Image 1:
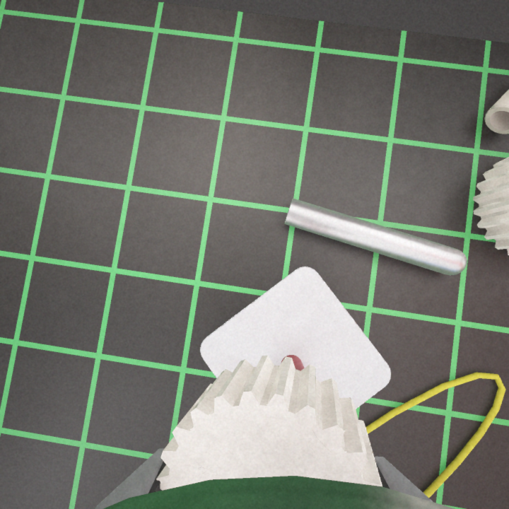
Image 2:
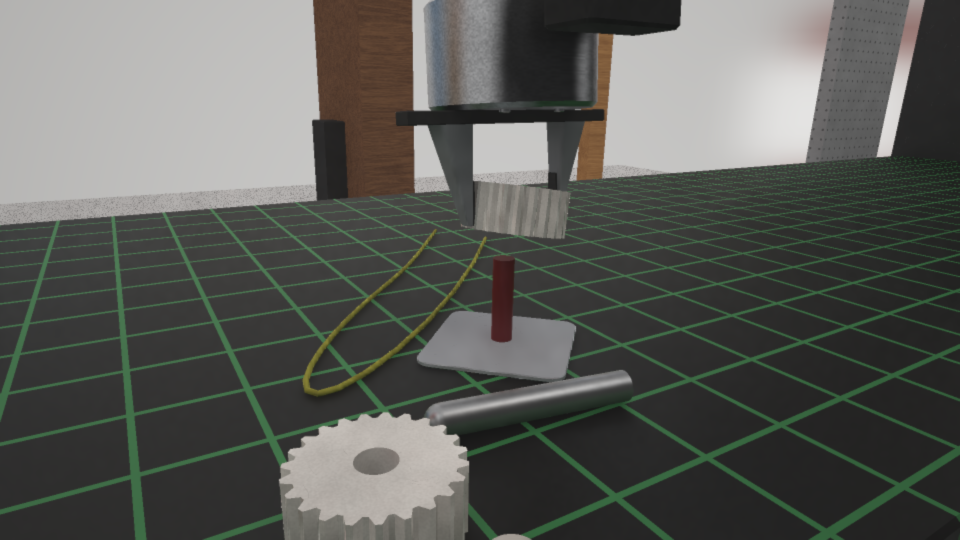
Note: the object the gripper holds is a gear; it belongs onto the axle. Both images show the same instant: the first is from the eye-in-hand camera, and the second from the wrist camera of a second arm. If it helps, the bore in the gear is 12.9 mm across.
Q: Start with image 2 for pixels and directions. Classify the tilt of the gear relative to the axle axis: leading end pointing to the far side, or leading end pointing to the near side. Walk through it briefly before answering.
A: If it were straight, the gear would be seen about 77° from end-on
It's seen about 87° from end-on
Its back end leans 87 - 77 = 10° to the far side, so its leading end points to the near side
Final answer: Near side
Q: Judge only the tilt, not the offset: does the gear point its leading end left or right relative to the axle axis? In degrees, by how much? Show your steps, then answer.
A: Leading end at (512, 231)
20 mm back along its center line: (517, 191)
If it were straight, that would be at (513, 191)
The difference has a component of 3.6 px right
At about 2.06 px/mm, that's 3.6 / 2.06 = 1.7 mm
Its back end leans asin(1.7 / 20) = 5° that way, so its leading end points left
Final answer: Left, 5°
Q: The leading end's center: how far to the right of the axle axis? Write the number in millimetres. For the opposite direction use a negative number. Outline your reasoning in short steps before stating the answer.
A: Leading end at (512, 231), axle at (504, 258)
Gap along the axis ≈ 10.6 mm
Pushed straight on, it lands at (511, 252)
Its miss has a component of 7.2 px right
Scale that way ≈ 2.04 px/mm
Offset = 7.2 / 2.04 = 3.5 mm
Final answer: 3.5
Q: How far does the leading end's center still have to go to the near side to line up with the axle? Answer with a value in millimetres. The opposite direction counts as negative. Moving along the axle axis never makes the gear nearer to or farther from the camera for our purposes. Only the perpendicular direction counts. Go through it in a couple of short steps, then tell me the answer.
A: Image 2: leading end at (512, 231), axle at (504, 258)
Image 1: leading end at (277, 442), axle at (304, 407)
Let g be the gap along the axis, d the offset away from image 2's camera, and s the offset to the right in image 2
s ≈ 3.5 mm
In image 2 it looks 13.1 mm out along the axis: 0.96 g + 0.27 d = 13.1
In image 1 it looks -10.9 mm across the axis (right is positive): -0.87 d - 0.5 s = -10.9
Solving: g = 10.7 mm, d = 10.5 mm
Final answer: 10.5
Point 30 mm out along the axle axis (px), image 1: (324, 470)
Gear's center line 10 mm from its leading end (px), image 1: (271, 468)
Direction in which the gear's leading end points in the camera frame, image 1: [0.21, -0.01, 0.98]
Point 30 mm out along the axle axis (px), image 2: (505, 196)
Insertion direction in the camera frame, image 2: [-0.02, 0.96, 0.29]
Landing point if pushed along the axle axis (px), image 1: (275, 423)
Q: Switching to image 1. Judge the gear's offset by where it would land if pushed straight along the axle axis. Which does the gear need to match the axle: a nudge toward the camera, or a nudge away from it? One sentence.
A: It needs a nudge toward the camera.
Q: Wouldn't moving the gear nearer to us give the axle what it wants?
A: Yes
